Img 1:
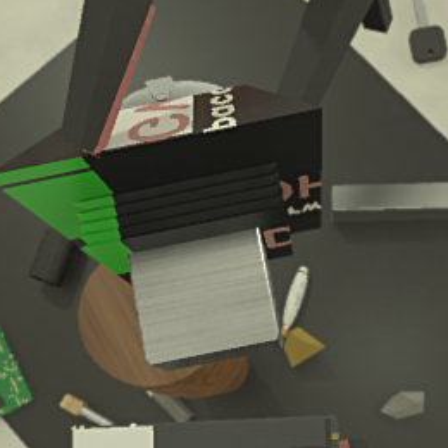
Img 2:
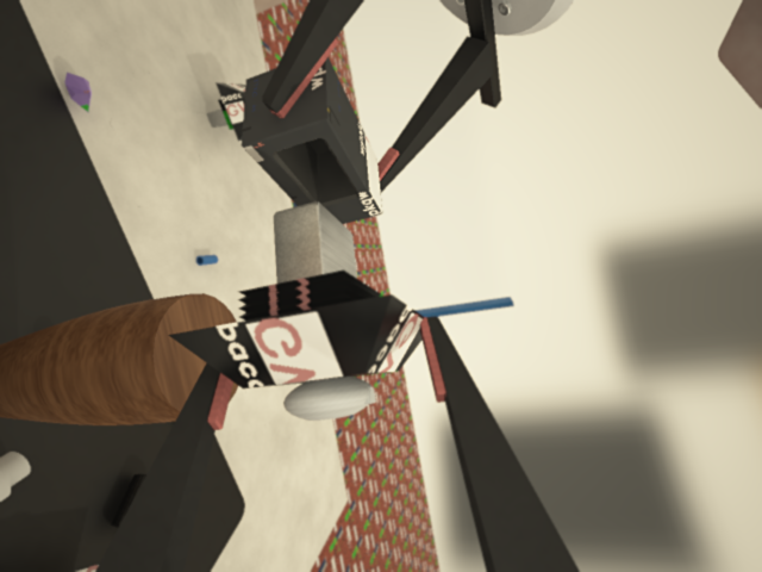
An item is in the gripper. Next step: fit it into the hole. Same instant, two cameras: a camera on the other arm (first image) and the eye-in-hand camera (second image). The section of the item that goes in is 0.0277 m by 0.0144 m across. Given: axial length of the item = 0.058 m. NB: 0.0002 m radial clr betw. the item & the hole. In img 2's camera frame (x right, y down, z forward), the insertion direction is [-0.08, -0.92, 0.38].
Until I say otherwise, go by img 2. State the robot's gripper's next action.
Swing the item's tail end 3 degrees to the left and 8 degrees toward the viewer, pivoting on its tip. Shift the item 1.5 mm to the right and 5.1 mm toward the viewer. Then guide it straight in.
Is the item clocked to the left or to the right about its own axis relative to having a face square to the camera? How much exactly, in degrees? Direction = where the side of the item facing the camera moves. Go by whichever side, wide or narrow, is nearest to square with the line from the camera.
Left, 24 degrees
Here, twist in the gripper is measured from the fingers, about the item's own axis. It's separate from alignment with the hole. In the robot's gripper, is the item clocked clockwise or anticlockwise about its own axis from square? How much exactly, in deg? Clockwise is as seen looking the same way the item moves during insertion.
Anticlockwise, 16 degrees
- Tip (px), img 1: (219, 356)
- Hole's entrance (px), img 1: (237, 419)
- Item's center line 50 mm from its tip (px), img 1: (178, 136)
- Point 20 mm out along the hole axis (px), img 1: (234, 323)
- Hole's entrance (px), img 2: (320, 177)
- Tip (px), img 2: (316, 223)
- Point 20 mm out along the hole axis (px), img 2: (321, 232)
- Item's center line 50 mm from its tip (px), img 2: (330, 386)
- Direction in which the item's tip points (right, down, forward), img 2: [-0.12, -0.96, 0.24]
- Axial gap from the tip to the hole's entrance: 13.8 mm
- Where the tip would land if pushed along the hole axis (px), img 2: (315, 187)
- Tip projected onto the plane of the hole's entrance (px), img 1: (221, 420)
